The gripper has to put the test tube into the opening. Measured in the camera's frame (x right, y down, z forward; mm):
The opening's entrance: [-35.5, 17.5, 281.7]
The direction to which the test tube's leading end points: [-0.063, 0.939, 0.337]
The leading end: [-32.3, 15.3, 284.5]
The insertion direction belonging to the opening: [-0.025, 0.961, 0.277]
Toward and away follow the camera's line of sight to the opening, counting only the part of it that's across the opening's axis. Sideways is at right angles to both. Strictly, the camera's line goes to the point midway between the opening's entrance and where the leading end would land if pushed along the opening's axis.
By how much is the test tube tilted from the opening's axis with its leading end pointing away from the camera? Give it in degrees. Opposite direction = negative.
4
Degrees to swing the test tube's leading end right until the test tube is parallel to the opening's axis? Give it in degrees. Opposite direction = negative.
2
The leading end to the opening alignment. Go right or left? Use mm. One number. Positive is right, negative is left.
-4
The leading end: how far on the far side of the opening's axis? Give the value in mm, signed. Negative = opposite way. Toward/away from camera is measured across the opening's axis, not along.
3
